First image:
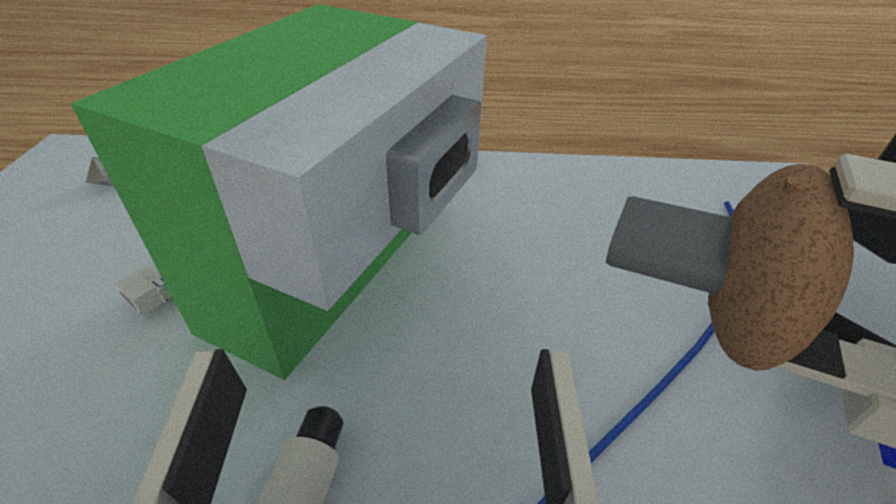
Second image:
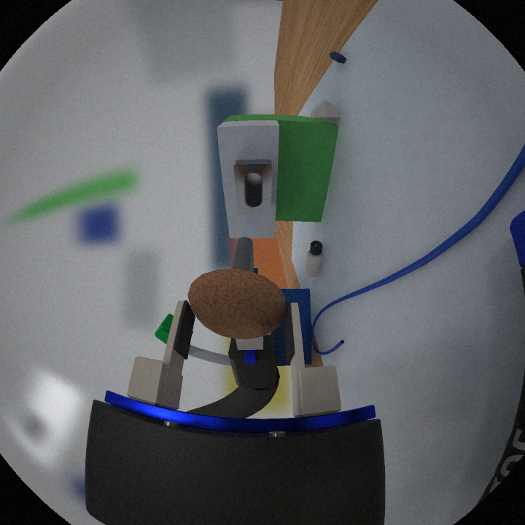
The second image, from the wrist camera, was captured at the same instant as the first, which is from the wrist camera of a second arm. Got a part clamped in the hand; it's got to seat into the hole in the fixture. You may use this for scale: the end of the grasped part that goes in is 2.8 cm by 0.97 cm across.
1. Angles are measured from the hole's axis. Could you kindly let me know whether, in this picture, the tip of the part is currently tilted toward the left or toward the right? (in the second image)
The tip is tilted toward the right.

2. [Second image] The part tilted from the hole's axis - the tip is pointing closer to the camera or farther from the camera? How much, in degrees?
Closer, 1.0 deg

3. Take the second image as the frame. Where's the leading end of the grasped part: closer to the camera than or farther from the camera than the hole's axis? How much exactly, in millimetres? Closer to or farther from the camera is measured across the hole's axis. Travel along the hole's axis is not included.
Farther, 13 mm

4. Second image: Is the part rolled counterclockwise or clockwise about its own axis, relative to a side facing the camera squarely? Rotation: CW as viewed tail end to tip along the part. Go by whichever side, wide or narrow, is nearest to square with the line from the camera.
Counterclockwise
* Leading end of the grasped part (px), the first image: (617, 228)
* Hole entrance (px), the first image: (451, 165)
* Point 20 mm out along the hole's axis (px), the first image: (506, 181)
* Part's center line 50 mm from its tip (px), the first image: (822, 278)
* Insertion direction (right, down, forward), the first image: [-0.90, -0.31, 0.31]
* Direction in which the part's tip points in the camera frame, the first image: [-0.89, -0.26, 0.36]
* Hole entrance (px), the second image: (253, 191)
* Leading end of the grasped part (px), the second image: (246, 252)
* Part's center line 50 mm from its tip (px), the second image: (234, 327)
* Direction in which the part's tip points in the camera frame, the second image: [0.07, -0.75, 0.66]
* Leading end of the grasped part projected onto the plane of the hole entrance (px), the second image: (250, 204)
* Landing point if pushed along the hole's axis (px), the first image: (435, 175)

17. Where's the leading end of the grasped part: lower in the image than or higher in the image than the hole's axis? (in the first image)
Lower

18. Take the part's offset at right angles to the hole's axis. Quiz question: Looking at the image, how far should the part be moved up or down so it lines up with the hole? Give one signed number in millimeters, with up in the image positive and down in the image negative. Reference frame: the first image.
+5 mm
